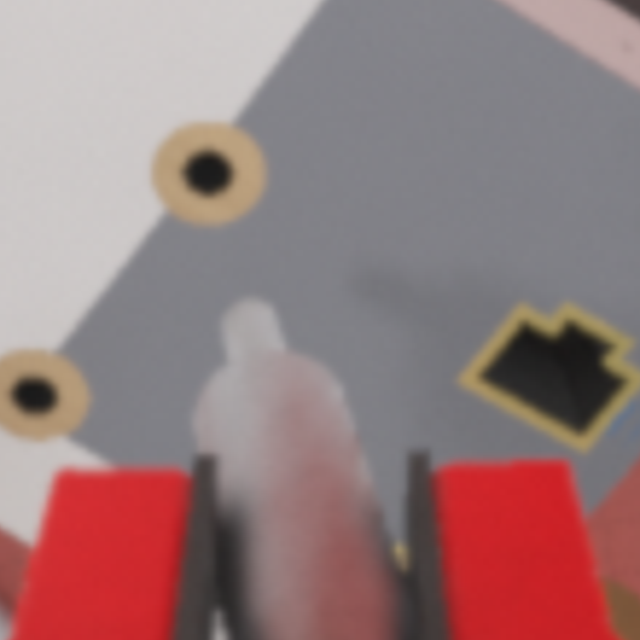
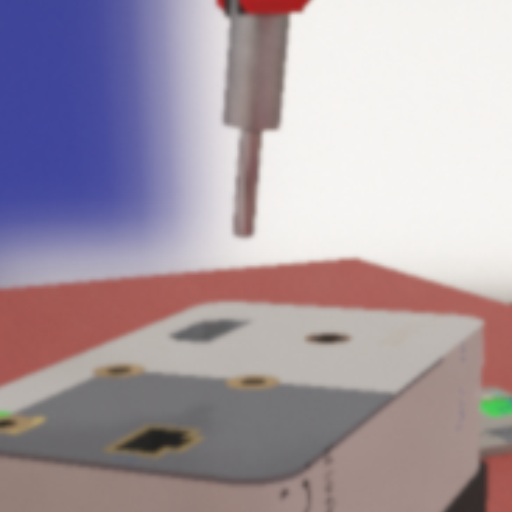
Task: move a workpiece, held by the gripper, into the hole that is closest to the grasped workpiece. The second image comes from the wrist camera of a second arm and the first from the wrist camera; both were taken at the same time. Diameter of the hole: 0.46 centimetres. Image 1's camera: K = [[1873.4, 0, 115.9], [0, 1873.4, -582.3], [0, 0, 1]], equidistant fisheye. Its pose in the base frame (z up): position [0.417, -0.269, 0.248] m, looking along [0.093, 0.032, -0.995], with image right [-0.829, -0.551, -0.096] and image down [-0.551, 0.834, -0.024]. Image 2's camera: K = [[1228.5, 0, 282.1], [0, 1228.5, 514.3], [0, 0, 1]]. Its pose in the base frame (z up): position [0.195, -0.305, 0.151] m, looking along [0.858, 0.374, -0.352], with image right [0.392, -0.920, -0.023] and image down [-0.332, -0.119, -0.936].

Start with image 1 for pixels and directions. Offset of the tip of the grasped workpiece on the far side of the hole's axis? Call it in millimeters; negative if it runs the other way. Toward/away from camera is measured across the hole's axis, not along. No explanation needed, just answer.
1.3
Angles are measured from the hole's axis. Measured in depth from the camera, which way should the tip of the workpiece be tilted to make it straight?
Toward the camera
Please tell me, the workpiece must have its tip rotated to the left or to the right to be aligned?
To the right.
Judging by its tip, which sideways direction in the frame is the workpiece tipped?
Left
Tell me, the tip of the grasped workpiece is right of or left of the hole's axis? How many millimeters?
Right, 4.4 mm
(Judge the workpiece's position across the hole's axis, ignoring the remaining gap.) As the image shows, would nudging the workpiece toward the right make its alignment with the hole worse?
Yes
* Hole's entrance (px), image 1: (208, 173)
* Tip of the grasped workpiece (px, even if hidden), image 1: (249, 322)
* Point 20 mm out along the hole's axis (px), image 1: (195, 267)
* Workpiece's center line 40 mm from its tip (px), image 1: (307, 574)
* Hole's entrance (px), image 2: (253, 382)
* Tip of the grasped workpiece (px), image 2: (243, 237)
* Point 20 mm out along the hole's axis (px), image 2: (249, 269)
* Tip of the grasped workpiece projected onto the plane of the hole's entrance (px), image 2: (248, 388)
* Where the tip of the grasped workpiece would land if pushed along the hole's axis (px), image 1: (257, 190)
